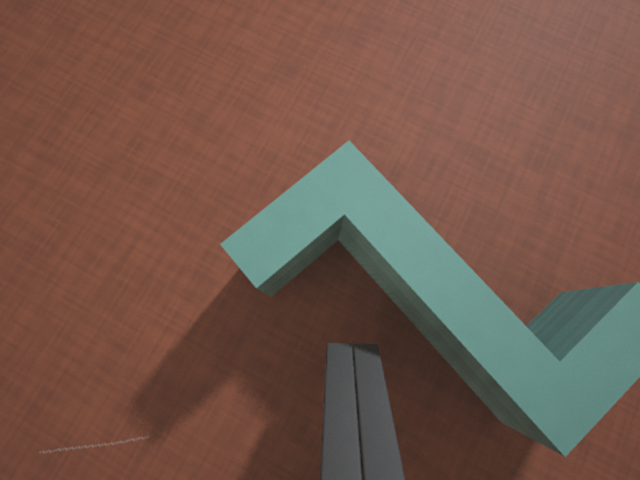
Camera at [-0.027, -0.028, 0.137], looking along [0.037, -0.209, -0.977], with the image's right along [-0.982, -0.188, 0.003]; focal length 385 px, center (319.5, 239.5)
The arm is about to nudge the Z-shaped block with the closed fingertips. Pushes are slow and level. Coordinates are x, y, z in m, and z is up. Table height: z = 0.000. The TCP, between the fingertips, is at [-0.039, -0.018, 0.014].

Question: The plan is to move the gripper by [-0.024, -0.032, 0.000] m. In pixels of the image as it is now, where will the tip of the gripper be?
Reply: [442, 277]

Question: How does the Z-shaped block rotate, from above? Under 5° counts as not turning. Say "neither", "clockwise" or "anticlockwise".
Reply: neither
